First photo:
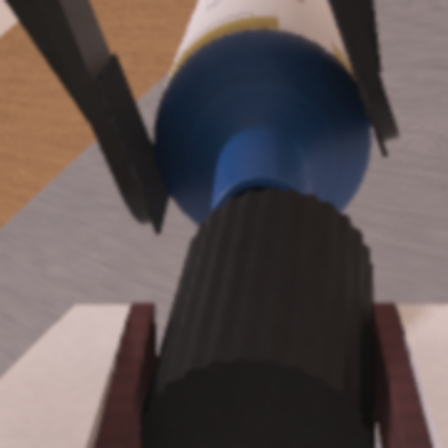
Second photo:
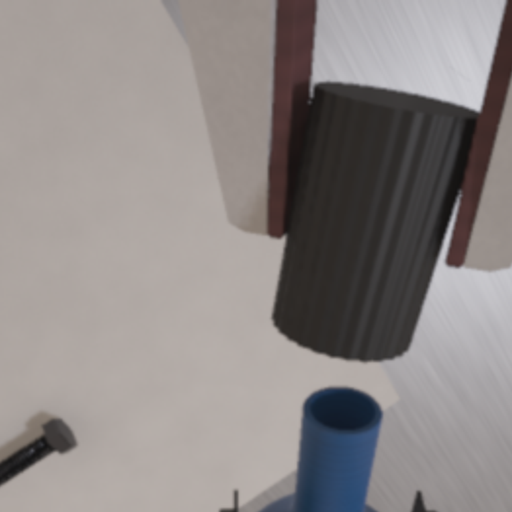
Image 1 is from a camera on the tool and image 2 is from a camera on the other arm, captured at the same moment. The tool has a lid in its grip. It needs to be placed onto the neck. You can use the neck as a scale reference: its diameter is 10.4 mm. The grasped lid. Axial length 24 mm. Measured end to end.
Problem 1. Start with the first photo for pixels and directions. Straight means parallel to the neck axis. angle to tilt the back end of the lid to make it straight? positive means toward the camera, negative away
+9.6°
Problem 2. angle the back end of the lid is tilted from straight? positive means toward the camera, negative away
-9.6°
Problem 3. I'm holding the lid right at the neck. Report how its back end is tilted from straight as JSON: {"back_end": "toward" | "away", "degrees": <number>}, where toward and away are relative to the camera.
{"back_end": "away", "degrees": 9.6}
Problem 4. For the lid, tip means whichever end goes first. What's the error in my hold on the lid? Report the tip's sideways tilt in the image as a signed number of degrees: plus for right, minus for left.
5.0°
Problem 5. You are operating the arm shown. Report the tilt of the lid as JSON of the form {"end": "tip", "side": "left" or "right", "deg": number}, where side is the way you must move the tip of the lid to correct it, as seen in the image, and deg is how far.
{"end": "tip", "side": "left", "deg": 5.0}
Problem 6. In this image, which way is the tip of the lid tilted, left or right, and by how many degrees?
Right, 5.0 degrees
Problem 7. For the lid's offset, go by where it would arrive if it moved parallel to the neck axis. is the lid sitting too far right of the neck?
yes
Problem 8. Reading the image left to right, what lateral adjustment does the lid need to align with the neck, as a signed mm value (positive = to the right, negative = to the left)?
-1.5 mm
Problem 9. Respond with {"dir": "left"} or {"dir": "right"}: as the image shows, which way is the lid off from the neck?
{"dir": "right"}
